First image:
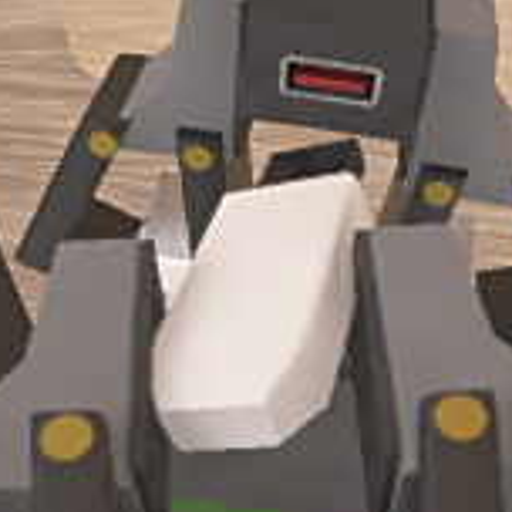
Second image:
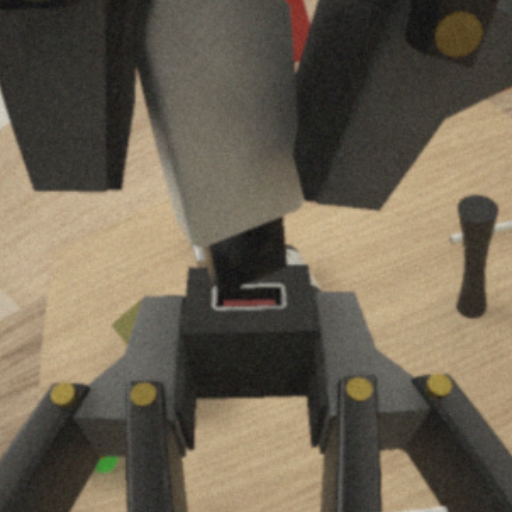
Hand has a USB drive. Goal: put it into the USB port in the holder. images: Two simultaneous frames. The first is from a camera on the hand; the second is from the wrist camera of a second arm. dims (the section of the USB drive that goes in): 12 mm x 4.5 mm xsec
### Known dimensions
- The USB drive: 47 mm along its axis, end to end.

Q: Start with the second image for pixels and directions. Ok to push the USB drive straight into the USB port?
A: Not yet. Tilt the USB drive's rear end 6° right and 3° toward the camera, pivoting on its tip. Turn it 25° clockwise, as seen from its rear end. Move the USB drive 5 mm away from the camera. Then push it straight in.
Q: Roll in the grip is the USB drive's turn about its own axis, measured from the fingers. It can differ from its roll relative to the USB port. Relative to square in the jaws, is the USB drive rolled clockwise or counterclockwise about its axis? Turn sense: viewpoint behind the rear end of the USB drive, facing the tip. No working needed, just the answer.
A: counterclockwise
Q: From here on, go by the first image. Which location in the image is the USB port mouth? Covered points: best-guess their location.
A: (330, 81)
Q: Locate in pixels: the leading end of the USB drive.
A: (318, 159)
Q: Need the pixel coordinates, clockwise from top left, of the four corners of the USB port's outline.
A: (286, 59), (377, 73), (372, 102), (283, 89)
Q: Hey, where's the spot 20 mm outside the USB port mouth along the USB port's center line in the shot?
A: (314, 167)
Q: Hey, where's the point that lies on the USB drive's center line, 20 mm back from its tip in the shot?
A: (283, 252)
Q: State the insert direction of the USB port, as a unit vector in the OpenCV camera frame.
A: [0.11, -0.67, 0.73]
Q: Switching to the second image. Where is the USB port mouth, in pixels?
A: (249, 296)
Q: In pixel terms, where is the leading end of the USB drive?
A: (249, 273)
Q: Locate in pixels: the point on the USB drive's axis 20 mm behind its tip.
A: (232, 166)
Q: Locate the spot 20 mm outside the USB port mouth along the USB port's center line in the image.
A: (247, 212)
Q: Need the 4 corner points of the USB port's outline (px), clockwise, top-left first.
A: (216, 288), (281, 286), (282, 306), (215, 307)
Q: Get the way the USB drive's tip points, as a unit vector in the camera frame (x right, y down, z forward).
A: [0.10, 0.66, 0.75]
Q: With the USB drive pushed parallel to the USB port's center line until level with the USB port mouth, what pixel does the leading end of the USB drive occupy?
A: (250, 317)
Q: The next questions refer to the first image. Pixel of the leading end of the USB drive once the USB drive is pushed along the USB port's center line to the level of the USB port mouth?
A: (326, 111)
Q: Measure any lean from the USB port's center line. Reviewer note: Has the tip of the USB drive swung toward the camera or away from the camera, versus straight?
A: The tip has swung 3° away from the camera.
